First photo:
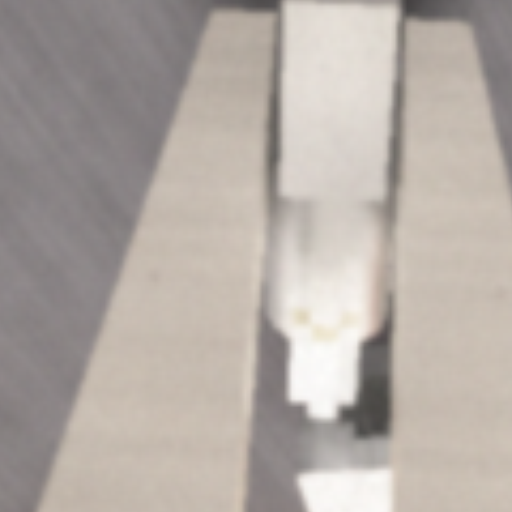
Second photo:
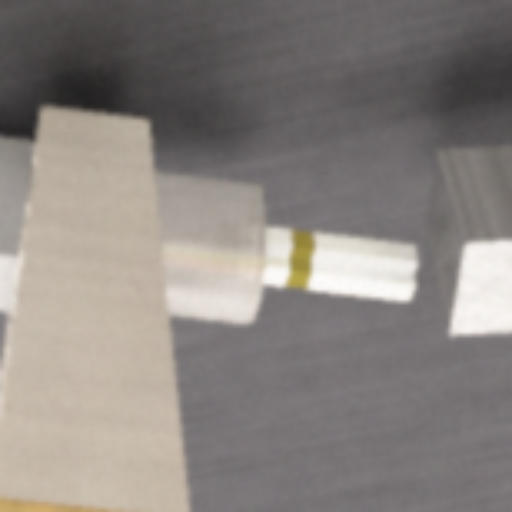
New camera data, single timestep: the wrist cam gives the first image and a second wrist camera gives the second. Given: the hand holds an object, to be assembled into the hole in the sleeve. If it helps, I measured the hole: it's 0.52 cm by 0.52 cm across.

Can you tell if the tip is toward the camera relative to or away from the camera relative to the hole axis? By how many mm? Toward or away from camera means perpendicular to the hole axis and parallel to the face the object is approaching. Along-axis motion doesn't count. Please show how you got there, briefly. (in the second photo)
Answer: The second photo: tip at [409, 272], hole at [443, 242]
The first photo: tip at [322, 392], hole at [372, 406]
Let g be the gap along the axis, d the offset away from the second photo's camera, and s the offset downward in the second photo
s ≈ 2.3 mm
In the second photo it looks 2.9 mm out along the axis: 0.98 g + 0.22 d = 2.9
In the first photo it looks 1.9 mm out along the axis: 0.56 g + 0.69 d - 0.46 s = 1.9
Solving: g = 2.4 mm, d = 2.3 mm
Final answer: 2.3 mm away
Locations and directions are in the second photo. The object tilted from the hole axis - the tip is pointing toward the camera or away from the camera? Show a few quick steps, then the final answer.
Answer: If it were straight, the object would be seen about 79° from end-on
It's seen about 74° from end-on
Its back end leans 79 - 74 = 5° toward the camera, so its tip points away from the camera
Final answer: away
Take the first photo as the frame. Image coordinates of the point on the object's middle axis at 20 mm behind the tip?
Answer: [331, 200]
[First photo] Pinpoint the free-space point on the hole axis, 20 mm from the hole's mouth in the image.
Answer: [328, 236]
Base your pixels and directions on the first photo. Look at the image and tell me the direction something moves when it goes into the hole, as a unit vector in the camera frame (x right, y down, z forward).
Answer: [0.16, 0.69, 0.71]
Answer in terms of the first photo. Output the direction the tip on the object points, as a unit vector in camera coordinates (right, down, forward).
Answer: [-0.03, 0.74, 0.67]
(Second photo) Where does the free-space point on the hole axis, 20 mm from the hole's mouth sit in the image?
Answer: [191, 257]
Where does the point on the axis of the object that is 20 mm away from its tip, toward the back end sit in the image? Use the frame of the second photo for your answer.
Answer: [164, 242]
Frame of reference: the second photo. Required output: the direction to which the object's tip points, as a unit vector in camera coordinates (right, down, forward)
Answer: [0.99, 0.13, 0.07]
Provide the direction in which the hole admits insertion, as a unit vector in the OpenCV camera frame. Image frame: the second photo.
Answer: [1.00, -0.06, 0.00]
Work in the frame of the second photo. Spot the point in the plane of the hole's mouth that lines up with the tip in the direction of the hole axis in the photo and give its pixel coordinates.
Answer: [439, 271]
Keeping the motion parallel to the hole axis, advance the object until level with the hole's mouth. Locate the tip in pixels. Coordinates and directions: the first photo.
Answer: [328, 411]
